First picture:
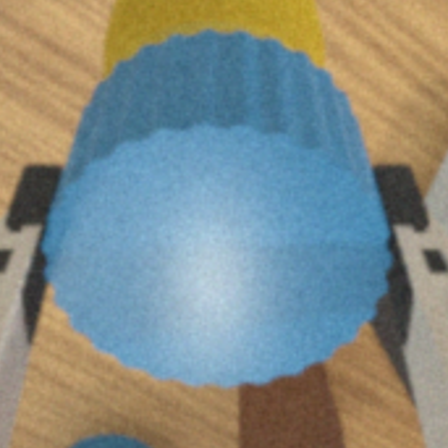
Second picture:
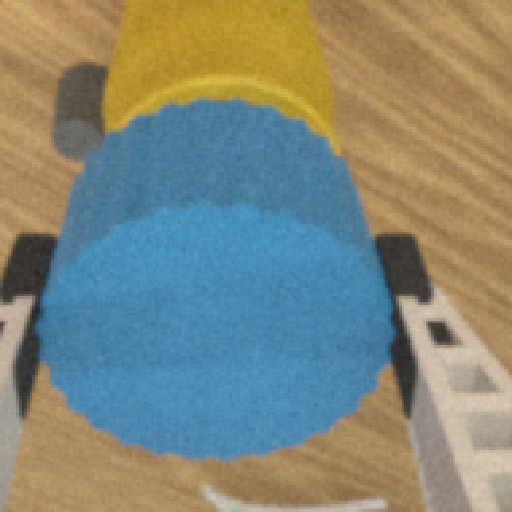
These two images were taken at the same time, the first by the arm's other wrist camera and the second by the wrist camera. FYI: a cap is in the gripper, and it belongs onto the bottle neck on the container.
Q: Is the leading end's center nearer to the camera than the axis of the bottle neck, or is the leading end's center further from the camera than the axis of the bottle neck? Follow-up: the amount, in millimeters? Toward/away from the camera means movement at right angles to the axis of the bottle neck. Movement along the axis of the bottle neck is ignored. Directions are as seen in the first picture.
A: Nearer, 1 mm

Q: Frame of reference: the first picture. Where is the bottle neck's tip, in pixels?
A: (211, 126)

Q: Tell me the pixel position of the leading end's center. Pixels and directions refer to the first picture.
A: (218, 153)

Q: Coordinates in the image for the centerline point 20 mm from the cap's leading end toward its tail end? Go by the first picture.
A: (217, 241)

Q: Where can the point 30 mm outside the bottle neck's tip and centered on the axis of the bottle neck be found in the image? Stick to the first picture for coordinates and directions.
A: (207, 250)

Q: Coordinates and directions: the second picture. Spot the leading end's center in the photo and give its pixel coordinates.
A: (214, 222)

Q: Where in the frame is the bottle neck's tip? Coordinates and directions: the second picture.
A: (221, 184)

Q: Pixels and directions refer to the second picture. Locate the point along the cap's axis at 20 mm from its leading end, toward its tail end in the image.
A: (215, 316)

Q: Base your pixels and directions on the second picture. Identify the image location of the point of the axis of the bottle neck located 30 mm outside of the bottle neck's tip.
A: (226, 317)

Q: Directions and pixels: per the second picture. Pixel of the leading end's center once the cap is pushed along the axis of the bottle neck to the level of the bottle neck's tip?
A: (213, 188)

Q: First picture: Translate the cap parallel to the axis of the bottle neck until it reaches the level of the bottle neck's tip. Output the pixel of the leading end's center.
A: (219, 122)

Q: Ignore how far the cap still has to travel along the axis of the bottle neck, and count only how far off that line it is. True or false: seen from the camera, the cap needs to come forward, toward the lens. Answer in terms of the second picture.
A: True

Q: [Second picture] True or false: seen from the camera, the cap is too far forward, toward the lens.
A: False
